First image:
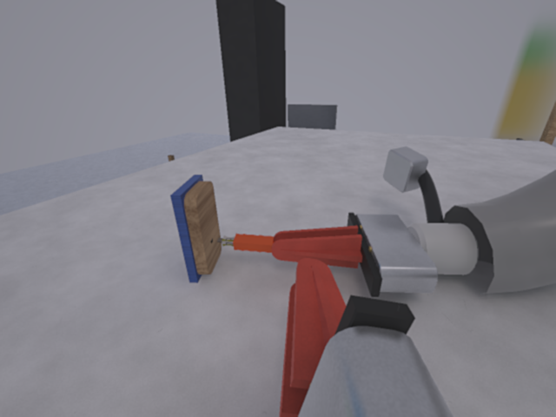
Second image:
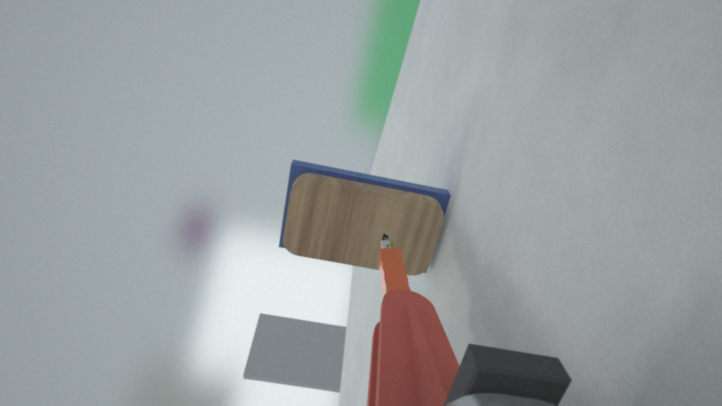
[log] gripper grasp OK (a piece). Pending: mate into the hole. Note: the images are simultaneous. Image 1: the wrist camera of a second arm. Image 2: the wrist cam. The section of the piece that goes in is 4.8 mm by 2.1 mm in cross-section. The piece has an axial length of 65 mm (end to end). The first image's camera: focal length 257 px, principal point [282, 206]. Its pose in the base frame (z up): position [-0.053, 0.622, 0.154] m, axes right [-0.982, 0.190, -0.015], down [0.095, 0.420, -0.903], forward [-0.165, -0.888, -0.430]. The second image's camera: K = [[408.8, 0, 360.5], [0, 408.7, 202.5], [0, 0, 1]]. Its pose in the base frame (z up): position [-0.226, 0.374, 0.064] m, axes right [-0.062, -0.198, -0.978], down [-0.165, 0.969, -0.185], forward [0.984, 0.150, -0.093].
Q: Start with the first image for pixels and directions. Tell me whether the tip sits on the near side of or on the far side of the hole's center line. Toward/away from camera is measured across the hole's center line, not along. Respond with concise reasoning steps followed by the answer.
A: The first image: tip at [217, 240], hole at [211, 241]
The second image: tip at [386, 240], hole at [385, 238]
Let g be the gap along the axis, d the offset away from the first image's camera, and s the offset downward in the first image
s ≈ -0.9 mm
In the first image it looks 5.2 mm out along the axis: 0.95 g + 0.32 d = 5.2
In the second image it looks 0.6 mm across the axis (right is positive): 0.8 d + 0.59 s = 0.6
Solving: g = 5.0 mm, d = 1.4 mm
So: Far side

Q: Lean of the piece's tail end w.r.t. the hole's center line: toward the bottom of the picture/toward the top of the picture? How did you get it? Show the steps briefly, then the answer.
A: Tip at [217, 240]
30 mm back along its center line: [250, 242]
If it were straight, that would be at [251, 240]
The difference has a component of 1.9 px toward the bottom of the picture
At about 1.14 px/mm, that's 1.9 / 1.14 = 1.7 mm
Its tail end leans asin(1.7 / 30) = 3° that way, so its tip points toward the top of the picture
So: Down

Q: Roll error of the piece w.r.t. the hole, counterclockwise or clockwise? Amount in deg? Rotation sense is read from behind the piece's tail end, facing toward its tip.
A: Counterclockwise, 11°

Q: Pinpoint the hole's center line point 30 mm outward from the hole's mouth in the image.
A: [245, 241]

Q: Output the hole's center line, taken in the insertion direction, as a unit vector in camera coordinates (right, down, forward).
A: [-1.00, -0.01, 0.06]

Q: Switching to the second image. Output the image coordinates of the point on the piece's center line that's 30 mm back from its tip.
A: [393, 277]

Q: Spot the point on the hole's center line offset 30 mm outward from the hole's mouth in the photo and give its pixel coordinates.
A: [389, 271]

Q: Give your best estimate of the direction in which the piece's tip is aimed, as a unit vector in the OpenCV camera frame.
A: [-0.04, -0.44, 0.90]

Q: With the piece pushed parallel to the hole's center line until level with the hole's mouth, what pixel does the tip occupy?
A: [385, 236]

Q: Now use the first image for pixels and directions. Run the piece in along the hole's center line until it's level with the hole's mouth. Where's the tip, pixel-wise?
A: [212, 240]
